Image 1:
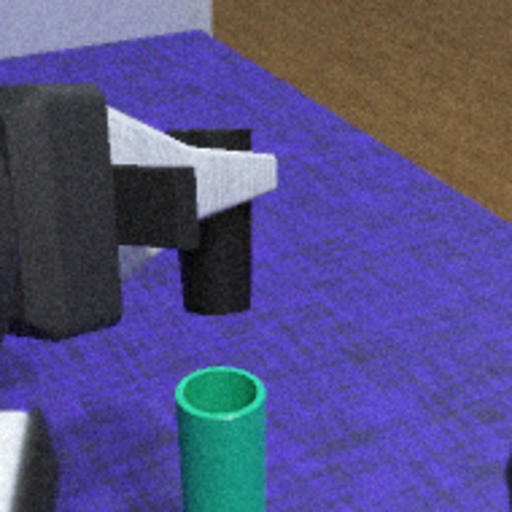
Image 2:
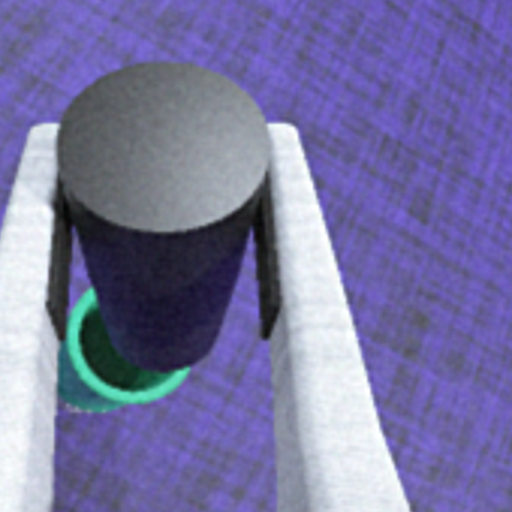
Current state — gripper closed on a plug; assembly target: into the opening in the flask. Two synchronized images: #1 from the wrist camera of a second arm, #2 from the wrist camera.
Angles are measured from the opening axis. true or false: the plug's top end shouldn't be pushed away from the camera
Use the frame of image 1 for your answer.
true
